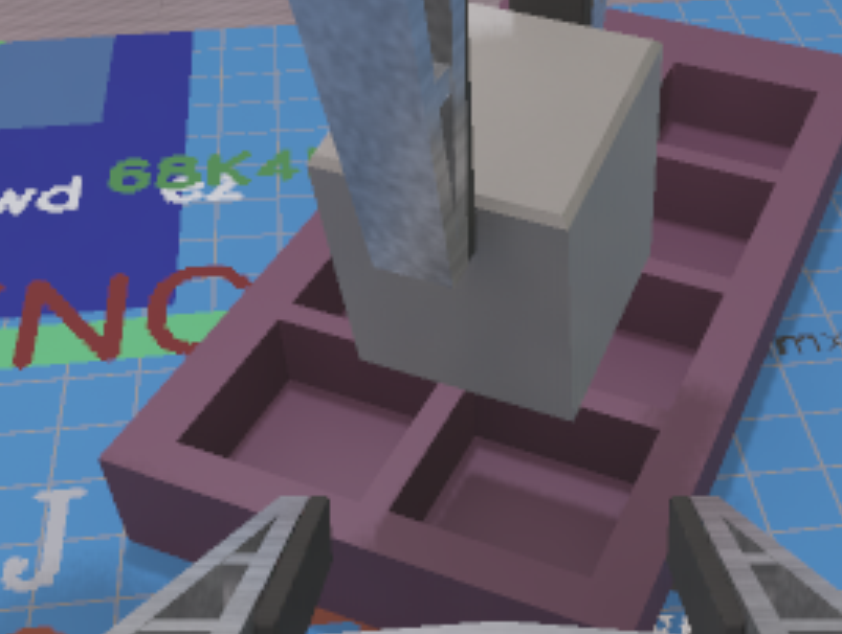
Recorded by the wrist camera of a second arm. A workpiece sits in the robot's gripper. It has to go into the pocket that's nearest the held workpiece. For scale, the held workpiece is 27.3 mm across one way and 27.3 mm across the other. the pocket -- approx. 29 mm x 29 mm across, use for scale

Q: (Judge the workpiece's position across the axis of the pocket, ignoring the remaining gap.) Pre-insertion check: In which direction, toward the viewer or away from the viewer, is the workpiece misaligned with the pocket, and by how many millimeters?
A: Away from the viewer, 3 mm

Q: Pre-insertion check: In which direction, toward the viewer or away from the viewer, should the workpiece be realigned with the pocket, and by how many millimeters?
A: Toward the viewer, 3 mm

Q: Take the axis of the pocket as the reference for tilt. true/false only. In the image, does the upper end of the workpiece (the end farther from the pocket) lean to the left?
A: true

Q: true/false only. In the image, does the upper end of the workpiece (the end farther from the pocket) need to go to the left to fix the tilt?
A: false

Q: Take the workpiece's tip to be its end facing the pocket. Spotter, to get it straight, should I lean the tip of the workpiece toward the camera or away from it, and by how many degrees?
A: Toward the camera, 9.9°

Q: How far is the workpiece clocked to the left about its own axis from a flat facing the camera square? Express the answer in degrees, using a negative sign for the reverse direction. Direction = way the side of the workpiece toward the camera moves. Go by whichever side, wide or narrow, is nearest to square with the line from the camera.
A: 26.4

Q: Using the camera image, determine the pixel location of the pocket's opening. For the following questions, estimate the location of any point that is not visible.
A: (528, 469)

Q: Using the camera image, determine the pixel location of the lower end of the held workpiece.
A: (508, 309)

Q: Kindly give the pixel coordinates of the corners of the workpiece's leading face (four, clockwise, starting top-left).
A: (454, 213), (641, 260), (568, 418), (370, 360)

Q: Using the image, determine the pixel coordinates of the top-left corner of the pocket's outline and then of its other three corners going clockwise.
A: (474, 375), (660, 429), (591, 578), (387, 511)

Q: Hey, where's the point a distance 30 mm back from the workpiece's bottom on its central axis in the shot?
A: (489, 110)

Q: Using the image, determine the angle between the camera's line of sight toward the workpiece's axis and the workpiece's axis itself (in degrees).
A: 41.1 degrees

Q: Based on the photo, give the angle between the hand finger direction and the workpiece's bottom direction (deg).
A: 8.4 degrees

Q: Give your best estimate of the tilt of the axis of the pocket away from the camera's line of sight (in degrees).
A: 43.1 degrees

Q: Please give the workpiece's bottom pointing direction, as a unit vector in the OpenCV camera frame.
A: [0.07, 0.49, 0.87]

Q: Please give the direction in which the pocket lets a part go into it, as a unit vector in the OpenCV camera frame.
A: [0.00, 0.64, 0.77]

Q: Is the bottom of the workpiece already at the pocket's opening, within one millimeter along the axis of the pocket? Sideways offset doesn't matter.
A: no

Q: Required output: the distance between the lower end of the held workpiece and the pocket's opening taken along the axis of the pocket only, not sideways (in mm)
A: 26 mm

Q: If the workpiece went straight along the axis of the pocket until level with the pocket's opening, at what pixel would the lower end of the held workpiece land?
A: (506, 454)

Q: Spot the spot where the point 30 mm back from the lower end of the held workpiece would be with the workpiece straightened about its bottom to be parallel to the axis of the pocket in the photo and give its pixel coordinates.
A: (510, 79)
